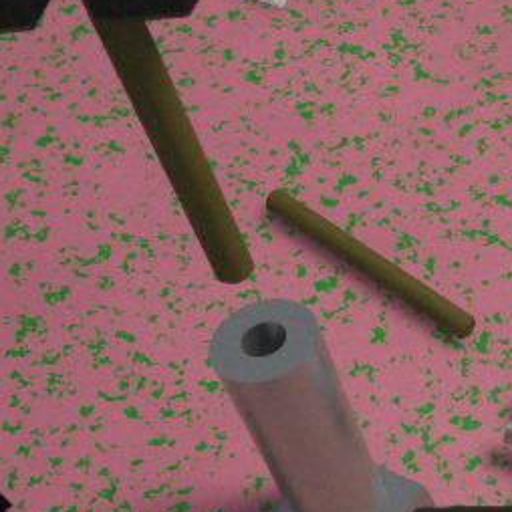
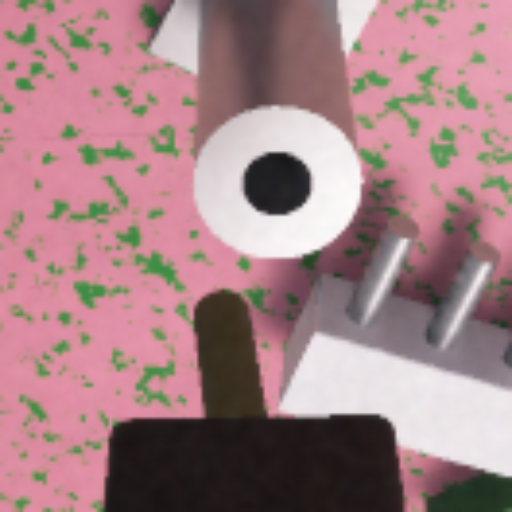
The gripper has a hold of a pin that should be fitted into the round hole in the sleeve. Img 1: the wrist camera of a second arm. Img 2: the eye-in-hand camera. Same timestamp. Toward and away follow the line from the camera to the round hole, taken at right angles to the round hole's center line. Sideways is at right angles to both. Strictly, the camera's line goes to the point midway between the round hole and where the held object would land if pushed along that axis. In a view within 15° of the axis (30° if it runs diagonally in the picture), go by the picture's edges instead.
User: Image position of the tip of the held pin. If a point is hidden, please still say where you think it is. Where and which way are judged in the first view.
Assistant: (237, 273)
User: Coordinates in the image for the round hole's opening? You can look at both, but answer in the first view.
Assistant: (263, 339)
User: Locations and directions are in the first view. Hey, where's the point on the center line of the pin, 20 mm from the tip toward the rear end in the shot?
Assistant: (181, 154)
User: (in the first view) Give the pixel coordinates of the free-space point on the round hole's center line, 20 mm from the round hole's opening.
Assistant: (220, 246)
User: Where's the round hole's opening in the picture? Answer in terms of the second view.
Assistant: (277, 184)
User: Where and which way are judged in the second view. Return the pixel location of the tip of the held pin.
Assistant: (221, 312)
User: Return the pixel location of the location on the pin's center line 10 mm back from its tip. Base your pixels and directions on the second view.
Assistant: (228, 361)
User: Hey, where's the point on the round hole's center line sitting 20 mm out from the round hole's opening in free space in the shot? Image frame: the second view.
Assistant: (282, 275)
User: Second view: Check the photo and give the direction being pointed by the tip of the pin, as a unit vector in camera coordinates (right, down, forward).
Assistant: [-0.10, -0.32, 0.94]
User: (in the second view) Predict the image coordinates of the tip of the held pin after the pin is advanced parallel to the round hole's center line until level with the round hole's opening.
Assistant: (221, 218)
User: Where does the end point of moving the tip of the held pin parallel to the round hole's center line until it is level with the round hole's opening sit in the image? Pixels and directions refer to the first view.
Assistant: (280, 366)
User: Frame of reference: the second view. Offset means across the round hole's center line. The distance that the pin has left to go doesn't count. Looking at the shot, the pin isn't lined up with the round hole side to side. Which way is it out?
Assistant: Left
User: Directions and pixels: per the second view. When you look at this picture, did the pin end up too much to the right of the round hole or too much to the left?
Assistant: left
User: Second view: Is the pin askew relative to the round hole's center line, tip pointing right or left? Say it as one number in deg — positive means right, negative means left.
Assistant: -4
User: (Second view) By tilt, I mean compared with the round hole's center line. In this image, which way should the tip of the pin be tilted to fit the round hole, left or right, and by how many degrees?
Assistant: Right, 4 degrees
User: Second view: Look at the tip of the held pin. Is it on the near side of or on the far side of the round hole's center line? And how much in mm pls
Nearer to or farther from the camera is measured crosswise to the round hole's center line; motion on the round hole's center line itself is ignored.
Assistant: 4 mm to the far side
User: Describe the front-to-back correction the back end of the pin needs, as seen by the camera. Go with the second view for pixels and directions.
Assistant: Leaning away from the camera
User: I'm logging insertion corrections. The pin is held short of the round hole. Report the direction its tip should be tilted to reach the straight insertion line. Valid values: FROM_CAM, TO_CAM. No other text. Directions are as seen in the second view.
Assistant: TO_CAM
